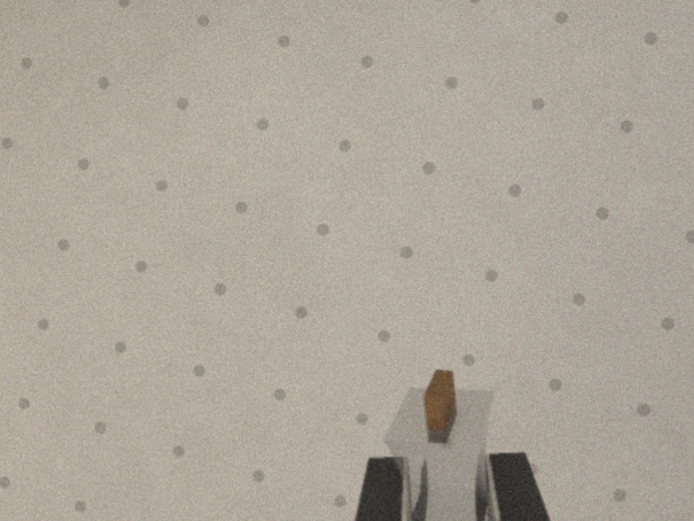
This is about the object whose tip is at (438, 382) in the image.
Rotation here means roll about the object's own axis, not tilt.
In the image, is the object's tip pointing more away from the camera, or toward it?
Toward
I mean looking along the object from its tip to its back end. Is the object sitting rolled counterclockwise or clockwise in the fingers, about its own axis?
Clockwise
